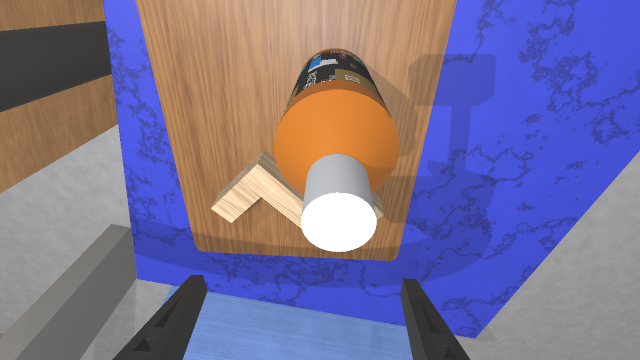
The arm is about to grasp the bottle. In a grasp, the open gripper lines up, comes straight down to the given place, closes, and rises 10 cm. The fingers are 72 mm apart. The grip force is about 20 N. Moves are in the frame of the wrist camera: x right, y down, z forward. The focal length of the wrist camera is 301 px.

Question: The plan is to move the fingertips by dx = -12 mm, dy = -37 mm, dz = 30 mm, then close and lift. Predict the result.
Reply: A finger hits the bottle on the way in.

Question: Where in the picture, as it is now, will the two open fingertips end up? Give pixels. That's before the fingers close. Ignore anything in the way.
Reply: (203, 182) and (357, 183)

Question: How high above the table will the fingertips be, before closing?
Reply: 169 mm
